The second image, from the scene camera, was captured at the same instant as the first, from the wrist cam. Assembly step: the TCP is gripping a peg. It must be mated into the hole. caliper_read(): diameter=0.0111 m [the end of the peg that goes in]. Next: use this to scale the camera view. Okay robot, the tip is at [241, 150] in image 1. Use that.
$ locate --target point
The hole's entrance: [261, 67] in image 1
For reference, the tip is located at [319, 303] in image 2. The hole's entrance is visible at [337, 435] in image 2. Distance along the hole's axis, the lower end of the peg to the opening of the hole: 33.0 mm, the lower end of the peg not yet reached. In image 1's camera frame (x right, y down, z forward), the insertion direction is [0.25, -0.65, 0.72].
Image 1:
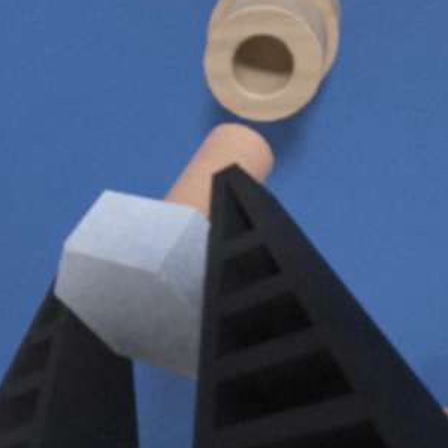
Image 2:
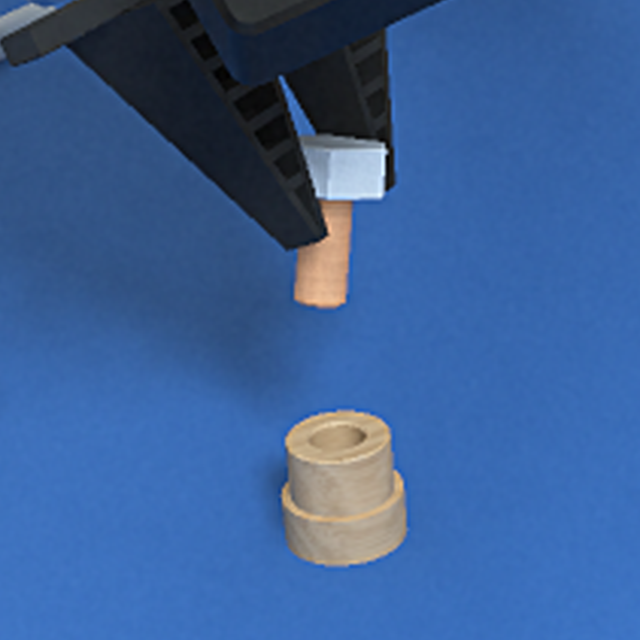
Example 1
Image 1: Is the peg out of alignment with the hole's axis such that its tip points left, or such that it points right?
right

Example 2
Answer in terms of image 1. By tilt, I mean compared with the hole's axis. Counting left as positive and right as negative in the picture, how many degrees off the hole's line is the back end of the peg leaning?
11°

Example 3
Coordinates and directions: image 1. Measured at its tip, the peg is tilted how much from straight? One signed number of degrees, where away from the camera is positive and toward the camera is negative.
-15°

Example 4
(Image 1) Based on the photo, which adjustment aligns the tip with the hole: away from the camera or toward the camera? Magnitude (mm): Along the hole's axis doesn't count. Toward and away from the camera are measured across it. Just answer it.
1.1 mm away
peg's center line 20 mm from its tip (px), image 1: [184, 238]
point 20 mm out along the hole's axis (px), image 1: [245, 115]
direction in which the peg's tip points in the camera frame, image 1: [0.46, -0.73, 0.50]
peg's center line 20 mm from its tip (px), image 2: [326, 210]
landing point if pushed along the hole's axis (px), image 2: [332, 438]
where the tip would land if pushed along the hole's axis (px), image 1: [270, 64]
